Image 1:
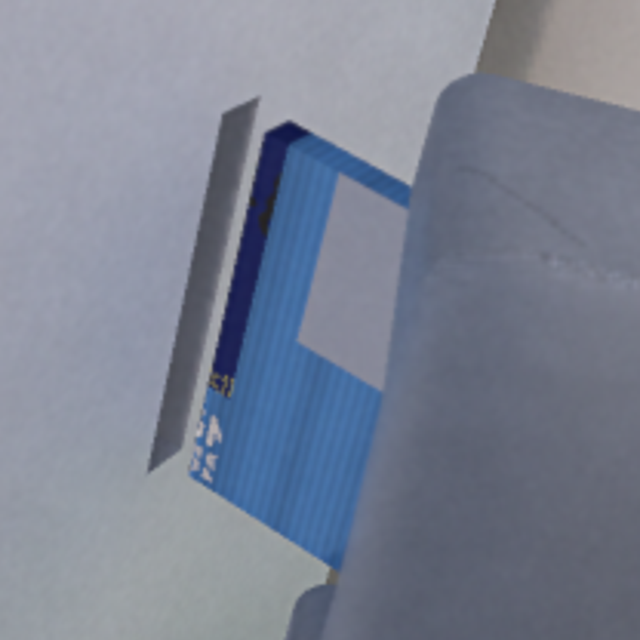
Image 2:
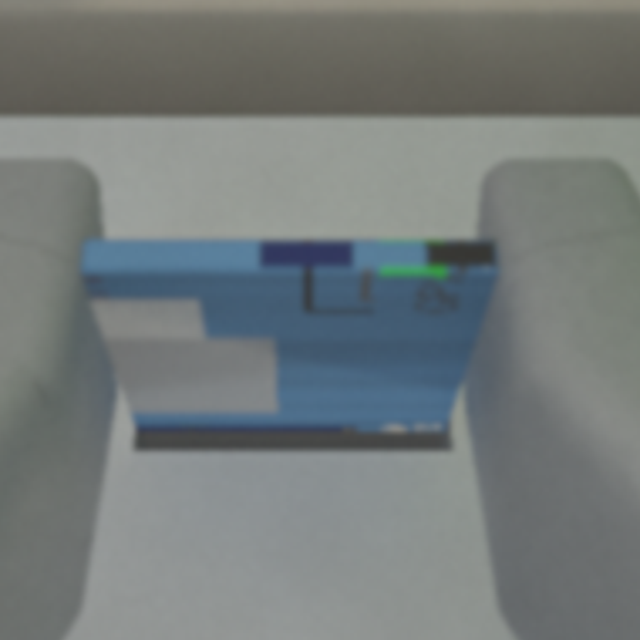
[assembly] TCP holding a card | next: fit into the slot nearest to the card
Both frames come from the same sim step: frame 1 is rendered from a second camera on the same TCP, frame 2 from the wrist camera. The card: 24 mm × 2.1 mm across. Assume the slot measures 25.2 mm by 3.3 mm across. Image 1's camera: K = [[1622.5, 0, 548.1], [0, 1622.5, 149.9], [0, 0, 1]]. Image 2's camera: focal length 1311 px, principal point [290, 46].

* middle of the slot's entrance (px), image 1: [200, 294]
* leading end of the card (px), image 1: [233, 305]
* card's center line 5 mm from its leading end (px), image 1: [305, 348]
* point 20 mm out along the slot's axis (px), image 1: [497, 472]
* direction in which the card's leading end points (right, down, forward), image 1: [-0.85, -0.44, 0.30]
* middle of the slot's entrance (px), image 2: [293, 431]
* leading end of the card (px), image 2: [291, 418]
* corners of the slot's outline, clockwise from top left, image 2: [135, 410], [450, 410], [453, 452], [132, 452]
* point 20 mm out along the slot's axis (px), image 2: [293, 344]
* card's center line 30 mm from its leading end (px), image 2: [290, 267]
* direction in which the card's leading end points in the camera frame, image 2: [0.00, 0.53, 0.84]
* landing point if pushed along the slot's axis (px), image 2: [291, 425]
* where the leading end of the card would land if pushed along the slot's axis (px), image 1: [206, 289]

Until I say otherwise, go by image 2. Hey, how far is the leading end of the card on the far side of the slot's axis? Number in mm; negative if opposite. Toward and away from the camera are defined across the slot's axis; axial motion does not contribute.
0

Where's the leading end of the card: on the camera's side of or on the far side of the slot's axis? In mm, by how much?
0 mm

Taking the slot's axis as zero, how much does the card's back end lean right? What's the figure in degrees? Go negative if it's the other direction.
0

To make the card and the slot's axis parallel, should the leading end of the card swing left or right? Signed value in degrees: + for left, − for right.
0

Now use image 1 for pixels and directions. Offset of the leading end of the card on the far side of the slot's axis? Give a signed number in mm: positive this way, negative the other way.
0

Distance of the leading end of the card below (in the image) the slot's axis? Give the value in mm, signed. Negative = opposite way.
0
